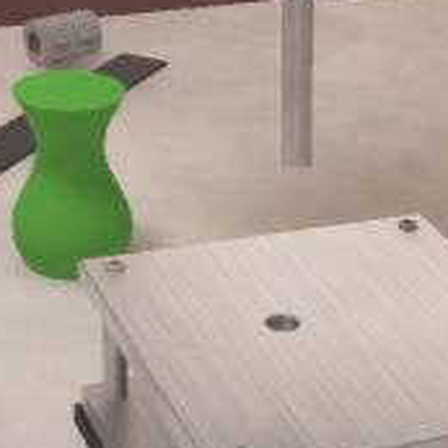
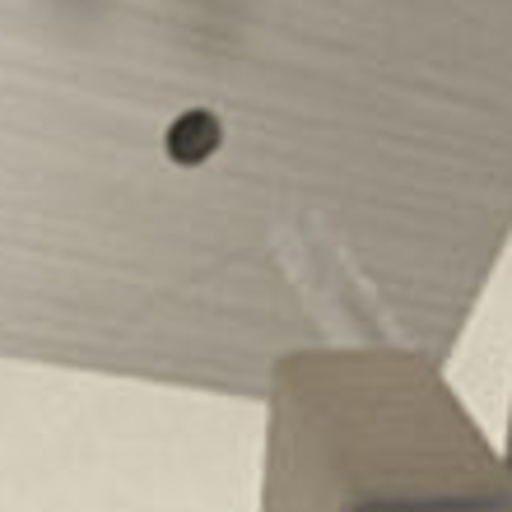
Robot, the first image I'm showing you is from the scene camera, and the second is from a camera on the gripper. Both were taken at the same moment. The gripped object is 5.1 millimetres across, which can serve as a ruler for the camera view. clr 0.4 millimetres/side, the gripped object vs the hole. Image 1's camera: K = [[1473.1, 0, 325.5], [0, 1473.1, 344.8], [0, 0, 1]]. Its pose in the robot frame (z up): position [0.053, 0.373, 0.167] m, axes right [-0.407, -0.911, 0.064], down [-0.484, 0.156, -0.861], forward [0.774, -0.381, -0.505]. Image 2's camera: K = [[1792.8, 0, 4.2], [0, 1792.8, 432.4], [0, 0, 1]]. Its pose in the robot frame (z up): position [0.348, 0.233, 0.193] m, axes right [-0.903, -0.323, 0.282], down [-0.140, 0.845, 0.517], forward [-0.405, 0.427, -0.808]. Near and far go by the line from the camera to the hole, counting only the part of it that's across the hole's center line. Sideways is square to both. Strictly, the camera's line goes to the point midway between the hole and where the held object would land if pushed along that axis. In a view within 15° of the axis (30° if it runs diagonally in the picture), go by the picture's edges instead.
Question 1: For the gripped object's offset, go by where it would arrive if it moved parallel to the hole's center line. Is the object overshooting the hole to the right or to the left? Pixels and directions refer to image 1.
right
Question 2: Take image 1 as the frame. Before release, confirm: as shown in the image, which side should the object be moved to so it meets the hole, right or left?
Left
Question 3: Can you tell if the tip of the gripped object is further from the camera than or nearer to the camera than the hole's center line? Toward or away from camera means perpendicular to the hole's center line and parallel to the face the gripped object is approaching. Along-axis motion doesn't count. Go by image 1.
Further
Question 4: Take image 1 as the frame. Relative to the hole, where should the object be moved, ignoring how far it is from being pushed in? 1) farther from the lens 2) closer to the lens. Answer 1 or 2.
2
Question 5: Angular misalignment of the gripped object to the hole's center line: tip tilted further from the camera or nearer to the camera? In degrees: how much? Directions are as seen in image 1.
16 degrees nearer
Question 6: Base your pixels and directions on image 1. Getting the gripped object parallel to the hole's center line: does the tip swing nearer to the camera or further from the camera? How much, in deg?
16 degrees further
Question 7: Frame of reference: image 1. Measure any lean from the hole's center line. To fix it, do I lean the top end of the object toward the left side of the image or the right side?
Right side
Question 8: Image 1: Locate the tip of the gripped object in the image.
[297, 165]
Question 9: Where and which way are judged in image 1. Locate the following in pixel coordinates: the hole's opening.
[282, 322]
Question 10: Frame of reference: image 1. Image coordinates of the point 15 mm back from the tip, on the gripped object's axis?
[297, 76]
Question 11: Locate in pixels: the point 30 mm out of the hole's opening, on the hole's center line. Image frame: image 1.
[291, 167]
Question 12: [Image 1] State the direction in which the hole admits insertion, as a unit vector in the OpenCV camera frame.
[-0.06, 0.86, 0.50]
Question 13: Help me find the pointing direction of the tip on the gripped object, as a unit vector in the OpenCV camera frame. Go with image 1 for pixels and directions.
[-0.01, 0.97, 0.26]
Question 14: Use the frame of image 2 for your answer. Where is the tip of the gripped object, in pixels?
[299, 235]
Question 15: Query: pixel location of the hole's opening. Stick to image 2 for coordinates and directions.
[195, 138]
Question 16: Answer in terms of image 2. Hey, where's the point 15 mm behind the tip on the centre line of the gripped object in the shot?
[337, 294]
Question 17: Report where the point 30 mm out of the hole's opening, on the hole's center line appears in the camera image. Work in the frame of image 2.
[321, 270]
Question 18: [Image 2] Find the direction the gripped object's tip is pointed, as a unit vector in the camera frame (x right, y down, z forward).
[-0.05, -0.41, 0.91]
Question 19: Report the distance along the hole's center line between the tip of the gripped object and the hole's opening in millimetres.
29 mm
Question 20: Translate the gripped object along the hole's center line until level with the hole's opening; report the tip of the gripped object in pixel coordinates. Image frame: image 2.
[179, 111]
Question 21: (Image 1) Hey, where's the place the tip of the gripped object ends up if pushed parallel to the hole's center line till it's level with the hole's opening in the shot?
[288, 313]
